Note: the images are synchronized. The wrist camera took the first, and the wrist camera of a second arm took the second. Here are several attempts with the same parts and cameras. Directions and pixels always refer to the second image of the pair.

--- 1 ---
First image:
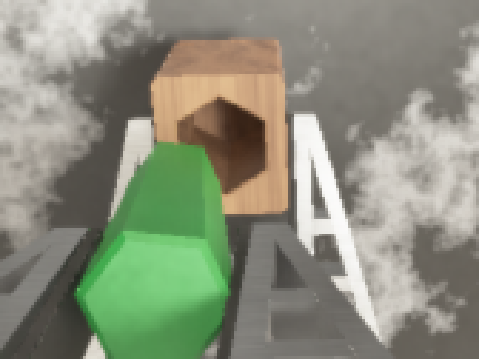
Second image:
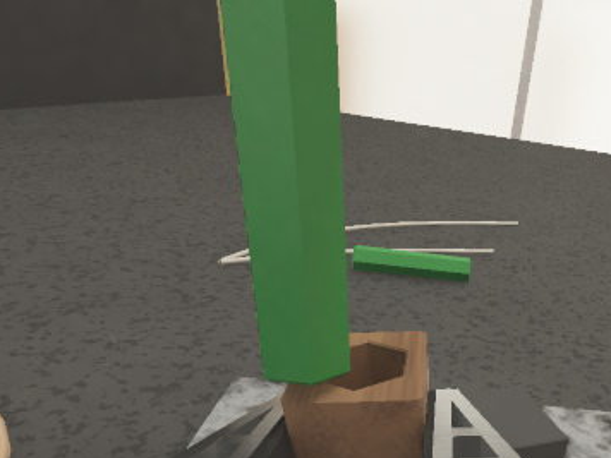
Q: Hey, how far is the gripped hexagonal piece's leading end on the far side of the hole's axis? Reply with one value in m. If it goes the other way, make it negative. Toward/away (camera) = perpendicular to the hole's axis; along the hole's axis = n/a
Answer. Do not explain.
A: -0.0038

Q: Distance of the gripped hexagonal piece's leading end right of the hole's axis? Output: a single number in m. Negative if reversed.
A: -0.0110

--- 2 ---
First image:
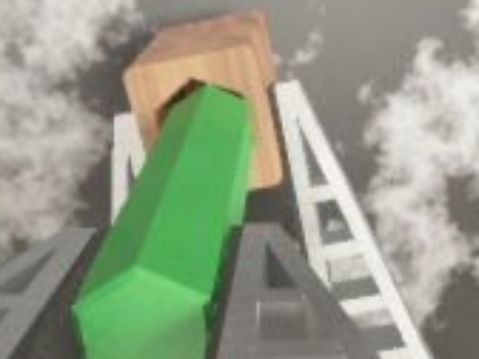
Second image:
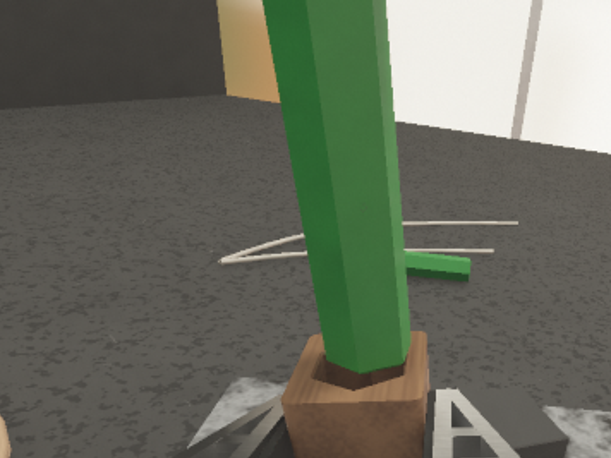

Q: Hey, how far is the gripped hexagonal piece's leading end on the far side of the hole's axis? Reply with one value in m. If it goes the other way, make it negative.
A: 0.0001

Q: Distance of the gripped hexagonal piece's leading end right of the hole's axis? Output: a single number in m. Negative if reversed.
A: 0.0022

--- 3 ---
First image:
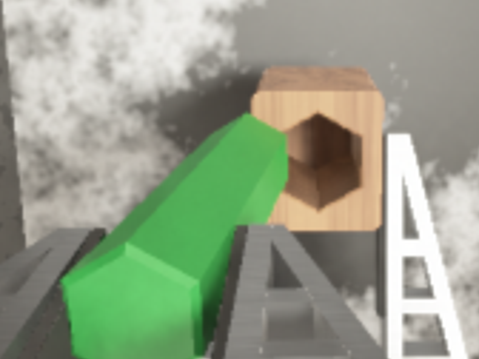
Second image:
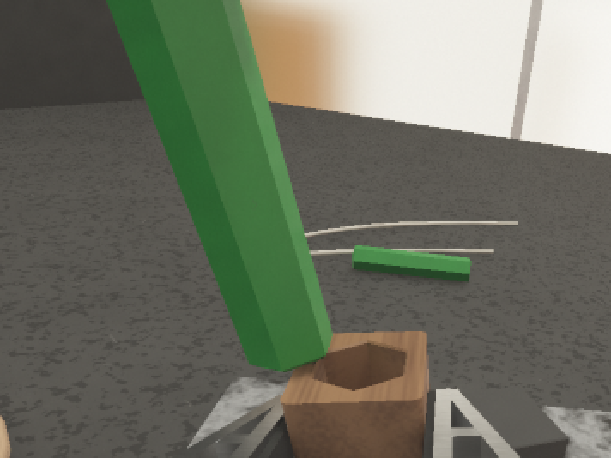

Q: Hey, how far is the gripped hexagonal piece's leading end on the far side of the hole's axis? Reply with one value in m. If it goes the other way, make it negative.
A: 0.0055

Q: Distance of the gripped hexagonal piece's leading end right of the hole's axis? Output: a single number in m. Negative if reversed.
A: -0.0132

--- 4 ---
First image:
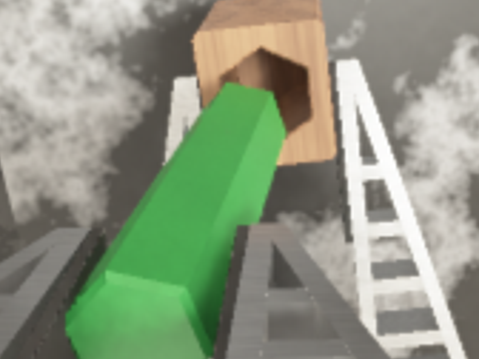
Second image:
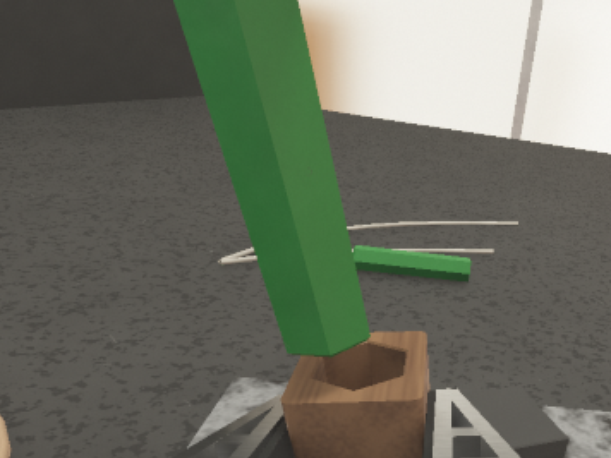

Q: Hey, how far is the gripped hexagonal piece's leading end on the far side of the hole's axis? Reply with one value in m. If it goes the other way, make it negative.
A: -0.0018

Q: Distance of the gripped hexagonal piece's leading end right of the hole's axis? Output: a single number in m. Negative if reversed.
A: -0.0054

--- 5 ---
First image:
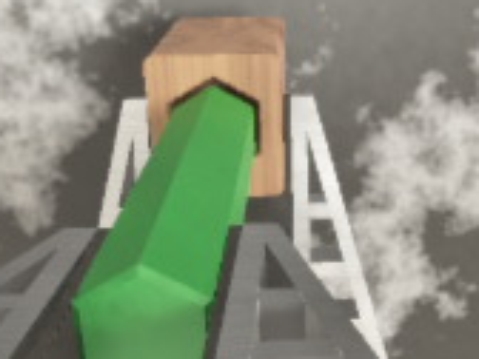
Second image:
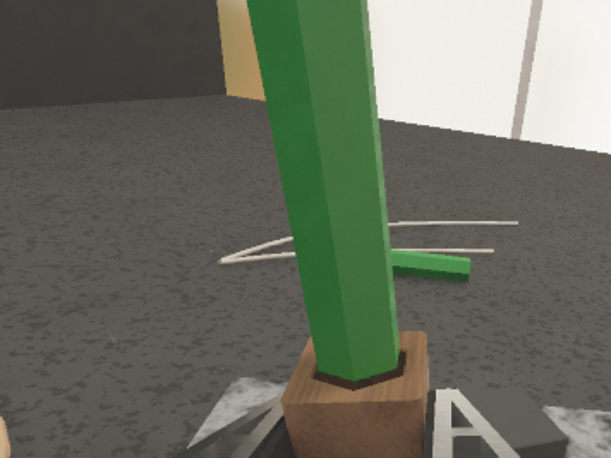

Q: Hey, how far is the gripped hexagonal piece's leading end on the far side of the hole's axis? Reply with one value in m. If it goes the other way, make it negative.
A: 0.0000

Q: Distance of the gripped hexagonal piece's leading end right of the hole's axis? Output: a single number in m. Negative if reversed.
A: 0.0000
